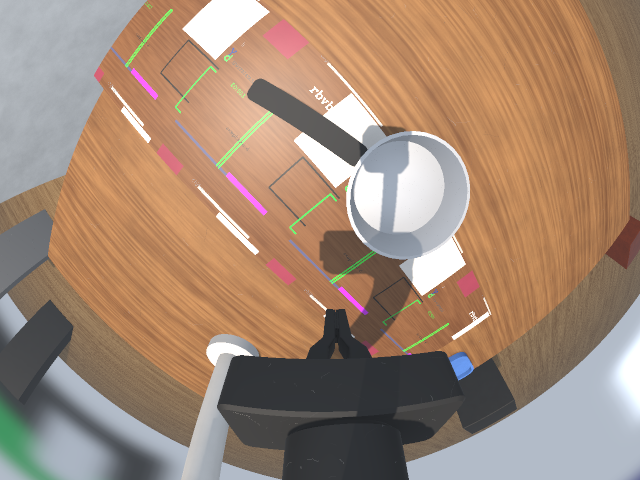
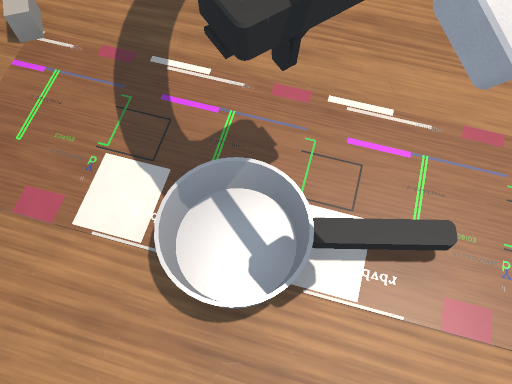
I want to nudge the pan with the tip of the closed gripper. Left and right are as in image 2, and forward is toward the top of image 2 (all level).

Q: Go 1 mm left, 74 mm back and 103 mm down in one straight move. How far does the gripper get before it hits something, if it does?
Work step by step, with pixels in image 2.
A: Path of the gripper's tip: (284, 61) to (279, 215)
Height above the table: 142 mm to 40 mm
Nothing is in the way.
Answer: All the way
